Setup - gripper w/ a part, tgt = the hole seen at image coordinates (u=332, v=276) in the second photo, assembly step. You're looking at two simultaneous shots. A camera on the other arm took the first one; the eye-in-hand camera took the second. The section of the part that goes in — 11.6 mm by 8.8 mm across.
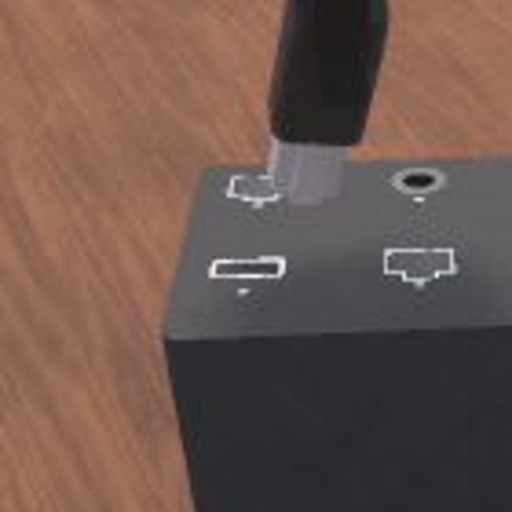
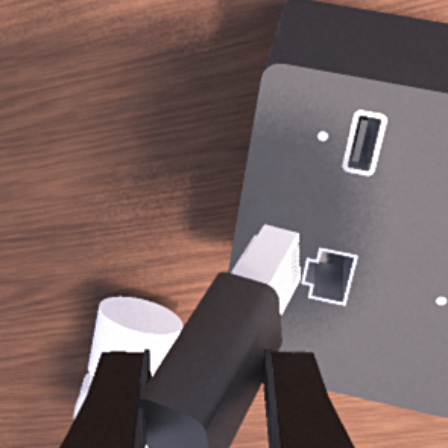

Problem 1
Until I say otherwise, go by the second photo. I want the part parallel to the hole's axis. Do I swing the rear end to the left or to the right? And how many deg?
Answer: 17° right
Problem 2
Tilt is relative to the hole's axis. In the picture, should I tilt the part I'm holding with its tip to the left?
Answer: Yes
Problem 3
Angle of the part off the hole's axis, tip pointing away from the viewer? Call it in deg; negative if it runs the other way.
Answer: -13
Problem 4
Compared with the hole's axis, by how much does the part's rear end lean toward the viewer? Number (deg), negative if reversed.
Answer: -13
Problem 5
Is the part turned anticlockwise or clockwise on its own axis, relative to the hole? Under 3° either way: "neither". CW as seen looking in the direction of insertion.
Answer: anticlockwise
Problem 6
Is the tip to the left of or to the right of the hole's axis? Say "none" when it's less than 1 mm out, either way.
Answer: left
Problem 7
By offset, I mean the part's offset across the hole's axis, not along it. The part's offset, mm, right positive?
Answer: -10.4 mm
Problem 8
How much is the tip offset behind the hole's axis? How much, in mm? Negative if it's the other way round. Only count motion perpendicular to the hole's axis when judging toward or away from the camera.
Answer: -21.4
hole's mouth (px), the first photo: (419, 261)
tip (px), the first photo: (301, 183)
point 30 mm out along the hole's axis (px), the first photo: (411, 125)
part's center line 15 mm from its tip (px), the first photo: (314, 122)
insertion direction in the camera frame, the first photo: [-0.02, 0.82, 0.57]
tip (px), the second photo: (283, 251)
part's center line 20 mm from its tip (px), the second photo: (238, 329)
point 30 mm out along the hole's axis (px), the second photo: (330, 366)
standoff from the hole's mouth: 25.7 mm
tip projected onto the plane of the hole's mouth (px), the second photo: (291, 188)
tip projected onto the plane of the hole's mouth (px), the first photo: (314, 302)
